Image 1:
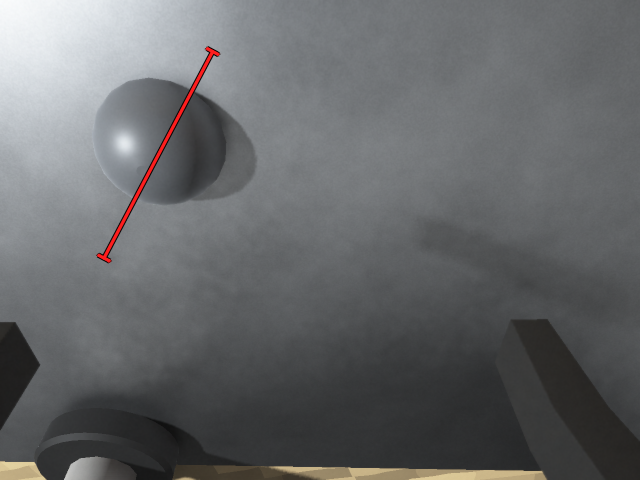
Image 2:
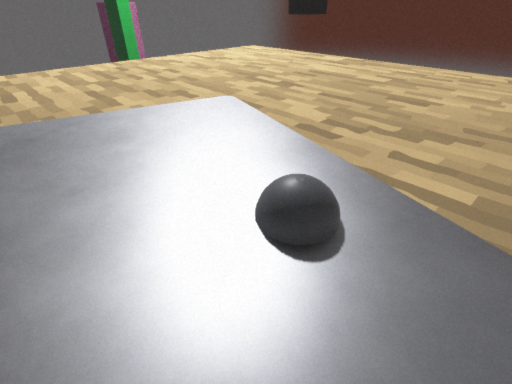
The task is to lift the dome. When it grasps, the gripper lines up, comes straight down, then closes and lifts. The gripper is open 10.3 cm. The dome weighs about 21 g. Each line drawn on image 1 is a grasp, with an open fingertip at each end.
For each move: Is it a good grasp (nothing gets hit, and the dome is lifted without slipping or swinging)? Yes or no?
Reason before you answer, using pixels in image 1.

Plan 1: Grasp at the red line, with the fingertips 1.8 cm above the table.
Open fingertips: (104, 258) and (212, 51)
Way in: clear.
The fingers overlap it by 0.8 cm from their tips.
They meet a corner or a slope.
That's too steep for friction to hold.
Answer: No
